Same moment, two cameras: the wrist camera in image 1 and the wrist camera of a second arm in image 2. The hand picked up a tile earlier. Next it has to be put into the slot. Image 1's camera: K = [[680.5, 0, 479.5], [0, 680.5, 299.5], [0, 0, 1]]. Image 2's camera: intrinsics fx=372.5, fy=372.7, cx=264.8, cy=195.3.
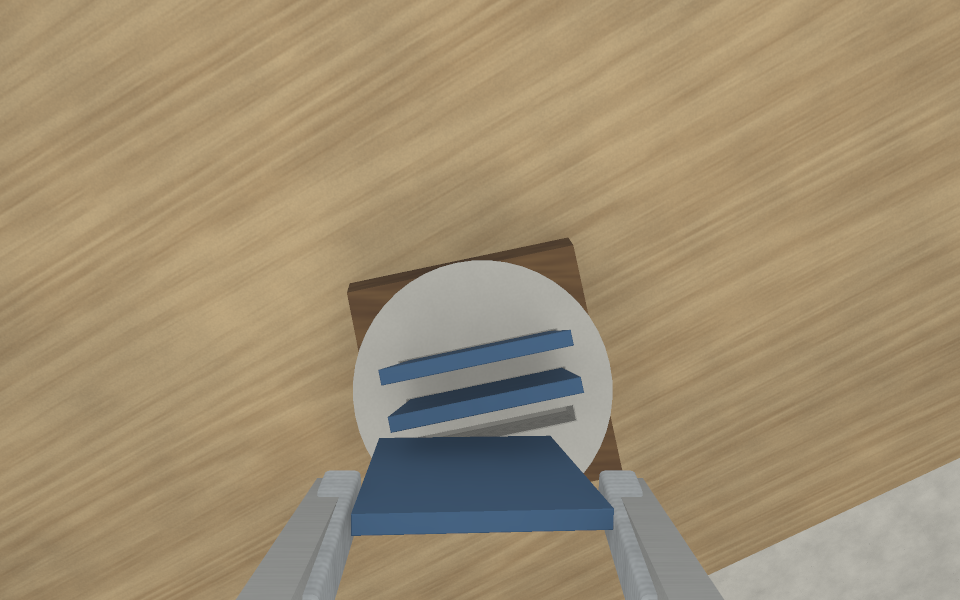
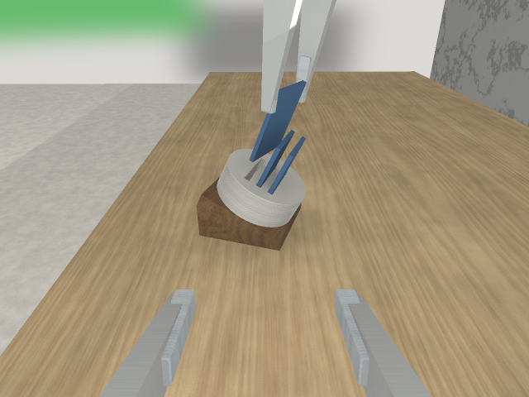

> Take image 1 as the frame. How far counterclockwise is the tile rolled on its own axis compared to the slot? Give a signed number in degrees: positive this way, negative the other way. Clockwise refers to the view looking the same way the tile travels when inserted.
-12
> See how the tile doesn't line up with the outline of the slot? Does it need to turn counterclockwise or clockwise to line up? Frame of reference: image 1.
counterclockwise
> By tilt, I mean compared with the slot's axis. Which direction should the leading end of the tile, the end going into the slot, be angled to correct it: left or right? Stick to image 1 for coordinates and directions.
right
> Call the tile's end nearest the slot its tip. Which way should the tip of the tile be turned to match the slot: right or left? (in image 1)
Right
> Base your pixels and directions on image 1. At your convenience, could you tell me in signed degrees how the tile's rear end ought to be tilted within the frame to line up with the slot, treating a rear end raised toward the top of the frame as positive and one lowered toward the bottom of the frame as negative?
+3°
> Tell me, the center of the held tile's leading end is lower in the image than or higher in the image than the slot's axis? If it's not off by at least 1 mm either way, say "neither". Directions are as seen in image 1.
lower
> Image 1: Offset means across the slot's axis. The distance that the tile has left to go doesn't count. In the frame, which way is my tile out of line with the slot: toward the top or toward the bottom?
bottom
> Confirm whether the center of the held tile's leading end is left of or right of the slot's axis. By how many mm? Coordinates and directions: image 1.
left, 8.3 mm
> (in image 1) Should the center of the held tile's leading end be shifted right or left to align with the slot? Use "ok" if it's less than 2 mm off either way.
right
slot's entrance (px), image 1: (495,429)
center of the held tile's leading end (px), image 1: (465,443)
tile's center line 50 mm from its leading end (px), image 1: (477,495)
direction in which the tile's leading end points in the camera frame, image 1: [-0.07, 0.00, 1.00]
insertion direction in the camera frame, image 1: [0.02, 0.05, 1.00]
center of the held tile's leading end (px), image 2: (265,152)
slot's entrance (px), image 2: (256,168)
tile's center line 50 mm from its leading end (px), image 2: (284,104)
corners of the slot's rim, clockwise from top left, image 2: (262,157), (266,160), (248,180), (244,177)
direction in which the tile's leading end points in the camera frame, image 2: [-0.32, 0.73, 0.60]
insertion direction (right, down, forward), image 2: [-0.41, 0.73, 0.54]
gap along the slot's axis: 14.1 mm
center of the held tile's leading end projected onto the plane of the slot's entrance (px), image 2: (258,164)
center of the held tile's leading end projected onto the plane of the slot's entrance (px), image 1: (467,436)
